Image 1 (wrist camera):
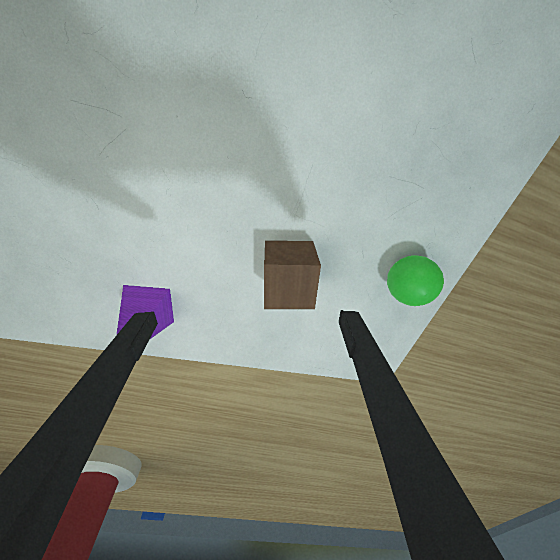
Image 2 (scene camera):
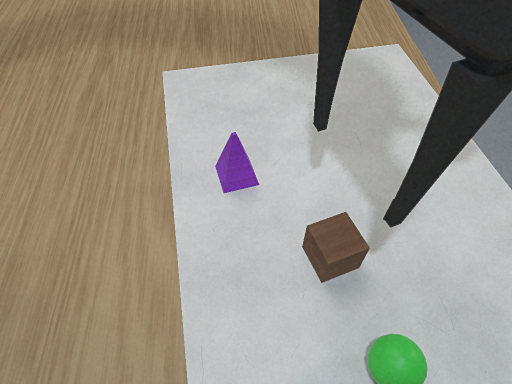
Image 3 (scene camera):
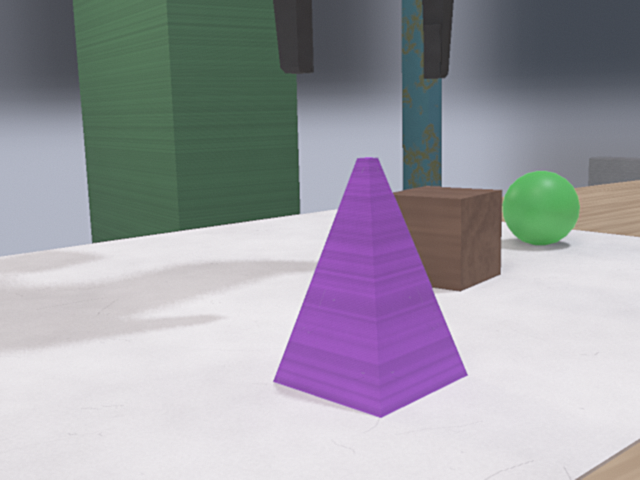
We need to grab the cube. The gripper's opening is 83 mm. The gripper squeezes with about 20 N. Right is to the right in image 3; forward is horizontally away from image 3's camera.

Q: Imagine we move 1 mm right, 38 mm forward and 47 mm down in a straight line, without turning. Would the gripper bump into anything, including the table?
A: No
